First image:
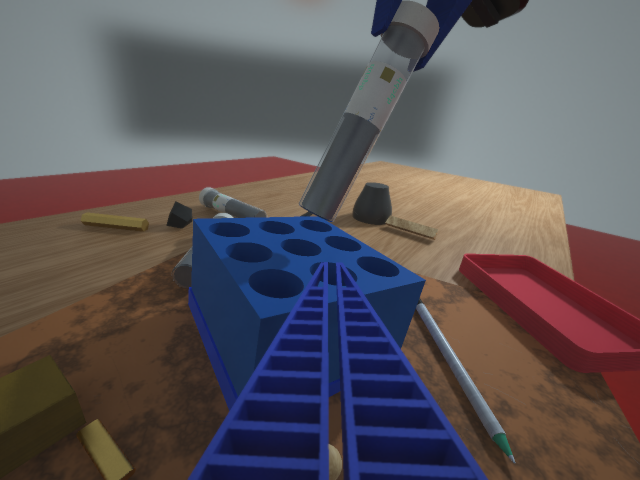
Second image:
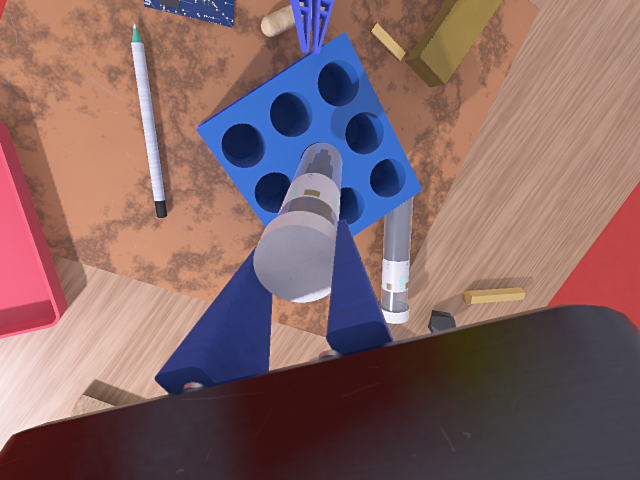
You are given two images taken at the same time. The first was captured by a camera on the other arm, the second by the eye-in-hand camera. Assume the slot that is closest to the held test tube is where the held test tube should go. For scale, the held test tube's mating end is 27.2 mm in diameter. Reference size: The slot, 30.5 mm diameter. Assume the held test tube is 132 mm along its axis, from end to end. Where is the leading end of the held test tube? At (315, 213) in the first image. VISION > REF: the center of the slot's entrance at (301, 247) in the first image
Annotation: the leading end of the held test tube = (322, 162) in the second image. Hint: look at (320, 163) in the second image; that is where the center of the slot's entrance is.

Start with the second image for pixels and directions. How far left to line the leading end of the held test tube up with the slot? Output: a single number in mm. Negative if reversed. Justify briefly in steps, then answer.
Leading end at (322, 162), slot at (320, 163)
Gap along the axis ≈ 27.8 mm
Pushed straight in, it lands at (312, 158)
Its miss has a component of 7.4 px left
Scale that way ≈ 1.32 px/mm
Offset = 7.4 / 1.32 = 5.6 mm
So: -5.6
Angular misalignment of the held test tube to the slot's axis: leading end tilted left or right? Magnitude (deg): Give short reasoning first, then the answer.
Leading end at (322, 162)
50 mm back along its center line: (316, 188)
If it were straight, that would be at (344, 173)
The difference has a component of 26.5 px left
At about 1.76 px/mm, that's 26.5 / 1.76 = 15.1 mm
Its rear end leans asin(15.1 / 50) = 18° that way, so its leading end points right
So: Right, 18°
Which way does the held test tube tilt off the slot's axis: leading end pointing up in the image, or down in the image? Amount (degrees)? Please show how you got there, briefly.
Leading end at (322, 162)
50 mm back along its center line: (316, 188)
If it were straight, that would be at (344, 173)
The difference has a component of 14.7 px down in the image
At about 1.82 px/mm, that's 14.7 / 1.82 = 8.1 mm
Its rear end leans asin(8.1 / 50) = 9° that way, so its leading end points up in the image
So: Up, 9°
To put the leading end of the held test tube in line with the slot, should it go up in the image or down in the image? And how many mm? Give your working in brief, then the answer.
Leading end at (322, 162), slot at (320, 163)
Gap along the axis ≈ 27.8 mm
Pushed straight in, it lands at (312, 158)
Its miss has a component of 5.2 px up in the image
Scale that way ≈ 1.37 px/mm
Offset = 5.2 / 1.37 = 3.8 mm
So: Down, 3.8 mm
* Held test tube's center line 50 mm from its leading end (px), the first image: (350, 146)
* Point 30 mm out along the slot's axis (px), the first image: (308, 207)
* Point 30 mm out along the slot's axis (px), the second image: (330, 168)
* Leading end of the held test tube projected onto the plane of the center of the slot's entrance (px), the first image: (308, 250)
